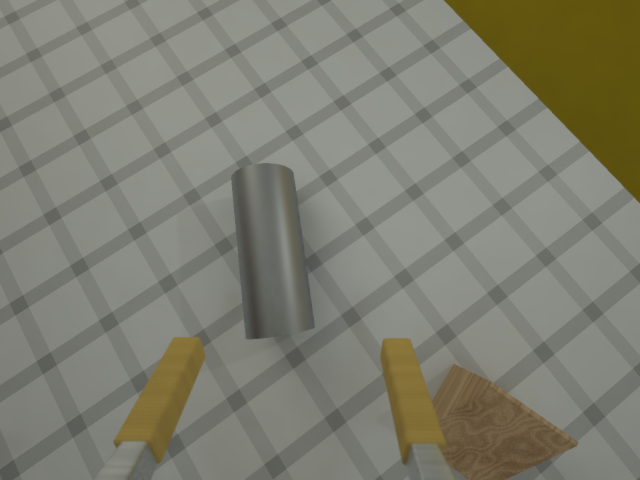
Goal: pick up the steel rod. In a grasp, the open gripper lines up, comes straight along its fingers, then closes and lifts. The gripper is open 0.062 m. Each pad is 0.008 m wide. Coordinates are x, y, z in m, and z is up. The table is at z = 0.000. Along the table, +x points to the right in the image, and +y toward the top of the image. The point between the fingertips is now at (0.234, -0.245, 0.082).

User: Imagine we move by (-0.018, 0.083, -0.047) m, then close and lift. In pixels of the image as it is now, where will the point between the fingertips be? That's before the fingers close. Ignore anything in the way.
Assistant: (270, 180)

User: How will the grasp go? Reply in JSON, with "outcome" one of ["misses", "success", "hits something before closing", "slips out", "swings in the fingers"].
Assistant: {"outcome": "slips out"}

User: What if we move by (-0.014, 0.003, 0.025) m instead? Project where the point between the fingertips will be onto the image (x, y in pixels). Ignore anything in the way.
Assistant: (230, 351)

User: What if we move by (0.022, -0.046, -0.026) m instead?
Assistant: (349, 459)
